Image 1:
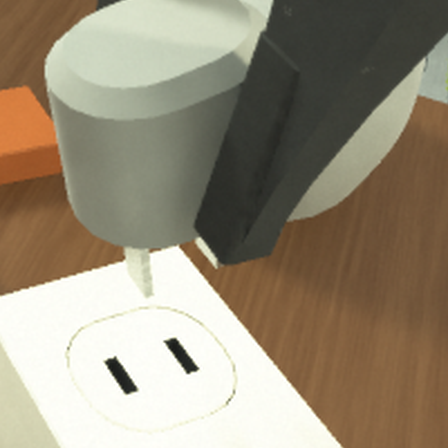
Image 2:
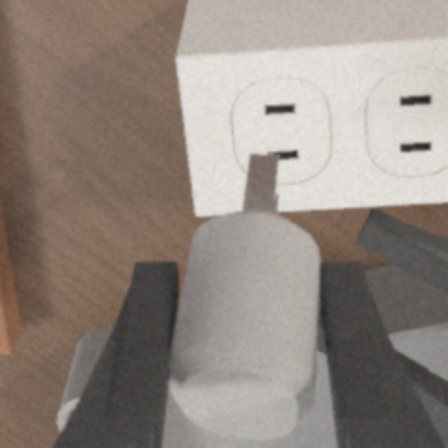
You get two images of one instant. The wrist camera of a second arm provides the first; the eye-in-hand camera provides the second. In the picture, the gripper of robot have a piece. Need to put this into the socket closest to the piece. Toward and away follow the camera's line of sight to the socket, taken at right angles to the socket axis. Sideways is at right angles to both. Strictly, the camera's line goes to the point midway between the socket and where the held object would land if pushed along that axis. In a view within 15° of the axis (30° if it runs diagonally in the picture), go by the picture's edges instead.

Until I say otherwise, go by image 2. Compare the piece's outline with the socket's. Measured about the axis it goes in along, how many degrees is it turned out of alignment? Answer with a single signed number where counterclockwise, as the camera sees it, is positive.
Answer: -4 degrees
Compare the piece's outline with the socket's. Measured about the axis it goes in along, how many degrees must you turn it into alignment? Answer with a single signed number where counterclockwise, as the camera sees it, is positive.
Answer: +4 degrees
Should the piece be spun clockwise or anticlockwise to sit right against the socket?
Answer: anticlockwise
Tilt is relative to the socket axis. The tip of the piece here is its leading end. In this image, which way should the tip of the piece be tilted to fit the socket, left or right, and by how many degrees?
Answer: Left, 7 degrees
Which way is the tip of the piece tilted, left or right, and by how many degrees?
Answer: Right, 7 degrees
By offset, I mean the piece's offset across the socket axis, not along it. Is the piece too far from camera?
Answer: No
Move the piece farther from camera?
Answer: Yes
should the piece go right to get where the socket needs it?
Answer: yes
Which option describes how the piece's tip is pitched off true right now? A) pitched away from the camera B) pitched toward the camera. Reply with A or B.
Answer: B
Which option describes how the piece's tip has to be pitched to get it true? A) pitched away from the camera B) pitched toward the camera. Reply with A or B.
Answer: A
